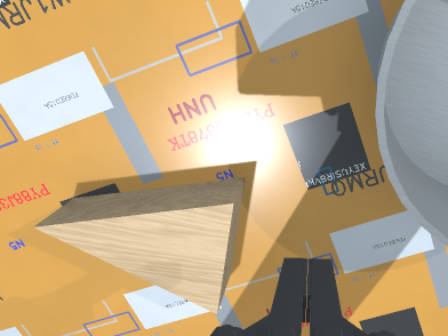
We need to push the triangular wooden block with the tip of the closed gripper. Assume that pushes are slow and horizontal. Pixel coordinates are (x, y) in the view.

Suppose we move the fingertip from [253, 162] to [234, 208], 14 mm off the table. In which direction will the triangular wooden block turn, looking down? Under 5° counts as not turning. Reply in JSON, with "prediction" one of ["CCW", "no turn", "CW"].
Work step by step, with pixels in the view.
In the view, it goes mostly down.
The center of mass is at [173, 233]. Projected to the push's height, it's at [176, 229].
The push's line passes right of the center of mass.
Pushing down, right of the center of mass, turns it clockwise.
Answer: {"prediction": "CW"}
